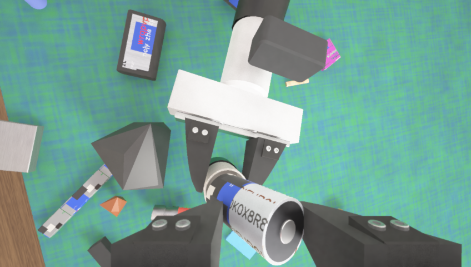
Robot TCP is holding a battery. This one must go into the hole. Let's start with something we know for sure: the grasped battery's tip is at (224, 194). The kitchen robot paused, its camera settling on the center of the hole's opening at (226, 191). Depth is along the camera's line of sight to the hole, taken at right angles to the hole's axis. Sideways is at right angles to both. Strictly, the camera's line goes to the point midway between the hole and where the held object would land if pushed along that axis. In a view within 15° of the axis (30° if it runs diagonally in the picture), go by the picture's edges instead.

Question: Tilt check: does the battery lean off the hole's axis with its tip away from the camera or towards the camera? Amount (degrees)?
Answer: 10° towards

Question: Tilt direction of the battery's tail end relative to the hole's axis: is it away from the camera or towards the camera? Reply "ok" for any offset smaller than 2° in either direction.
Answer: Away

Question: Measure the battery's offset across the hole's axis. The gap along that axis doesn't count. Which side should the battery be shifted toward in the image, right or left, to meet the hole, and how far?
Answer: Right, 2.6 mm

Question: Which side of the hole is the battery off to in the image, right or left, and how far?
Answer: Left, 2.6 mm

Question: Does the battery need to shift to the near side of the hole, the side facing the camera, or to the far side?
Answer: far

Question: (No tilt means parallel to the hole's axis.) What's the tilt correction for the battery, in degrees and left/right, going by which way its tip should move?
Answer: 19° right

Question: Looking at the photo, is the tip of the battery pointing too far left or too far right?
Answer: It's pointing too far left.
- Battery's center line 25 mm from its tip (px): (243, 205)
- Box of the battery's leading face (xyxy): [206, 173, 241, 215]
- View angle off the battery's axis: 36°
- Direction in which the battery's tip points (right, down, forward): [-0.57, -0.01, 0.82]
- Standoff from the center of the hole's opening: 7.1 mm
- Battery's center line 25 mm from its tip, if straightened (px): (231, 207)
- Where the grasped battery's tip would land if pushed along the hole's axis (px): (223, 191)
